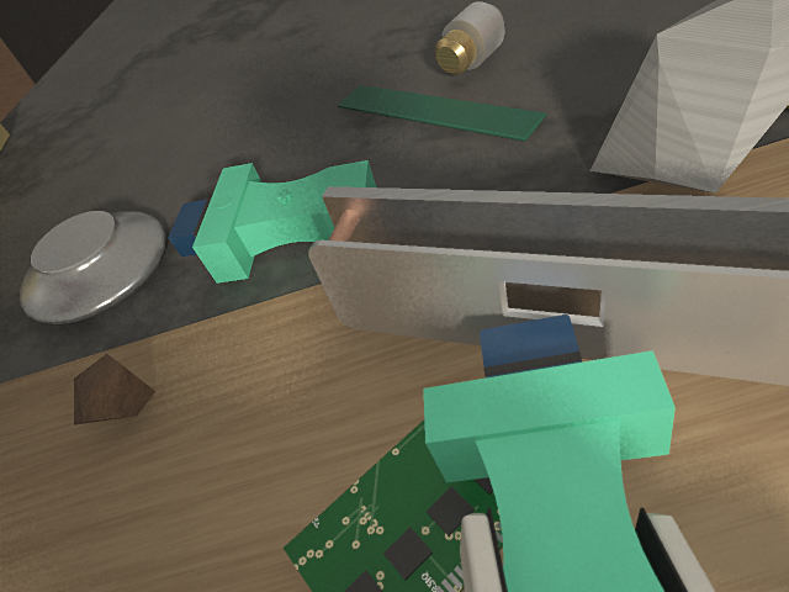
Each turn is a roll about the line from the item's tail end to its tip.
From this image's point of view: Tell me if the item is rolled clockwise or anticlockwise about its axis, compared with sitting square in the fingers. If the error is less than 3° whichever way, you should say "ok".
Anticlockwise
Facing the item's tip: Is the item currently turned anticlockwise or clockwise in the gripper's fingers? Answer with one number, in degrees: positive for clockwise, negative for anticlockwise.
16.7
